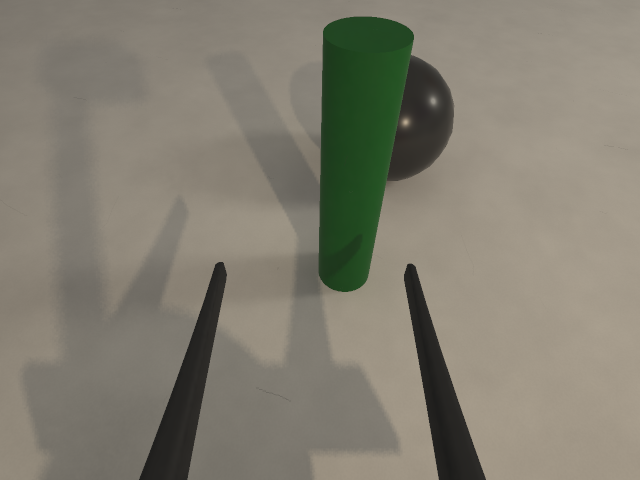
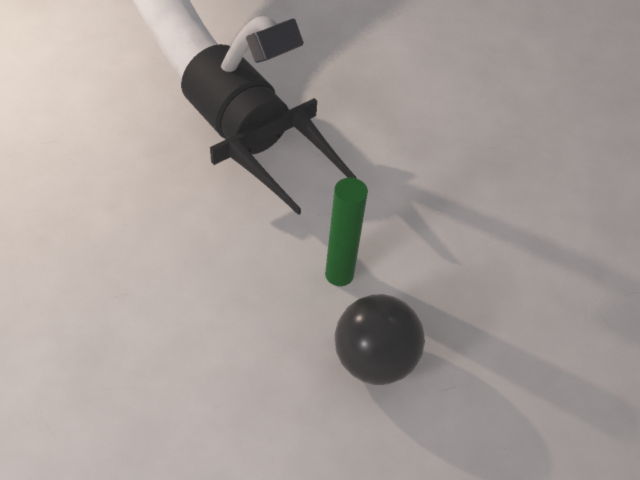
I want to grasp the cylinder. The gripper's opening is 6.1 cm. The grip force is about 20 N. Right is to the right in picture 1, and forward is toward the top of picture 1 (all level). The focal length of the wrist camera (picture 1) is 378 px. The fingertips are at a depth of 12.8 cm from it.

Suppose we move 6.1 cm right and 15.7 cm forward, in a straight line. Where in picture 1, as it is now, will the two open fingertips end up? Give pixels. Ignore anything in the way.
(367, 62) and (467, 63)

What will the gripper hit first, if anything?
The cylinder

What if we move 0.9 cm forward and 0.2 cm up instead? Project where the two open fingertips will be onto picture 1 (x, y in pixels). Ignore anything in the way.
(228, 243) and (402, 245)

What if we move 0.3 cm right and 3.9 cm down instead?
(248, 323) and (394, 324)

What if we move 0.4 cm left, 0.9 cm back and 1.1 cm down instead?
(214, 309) and (391, 310)

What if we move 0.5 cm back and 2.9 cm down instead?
(236, 322) and (393, 323)

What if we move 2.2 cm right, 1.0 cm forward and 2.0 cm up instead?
(288, 206) and (480, 208)

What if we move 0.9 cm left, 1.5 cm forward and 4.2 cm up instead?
(174, 134) and (392, 136)
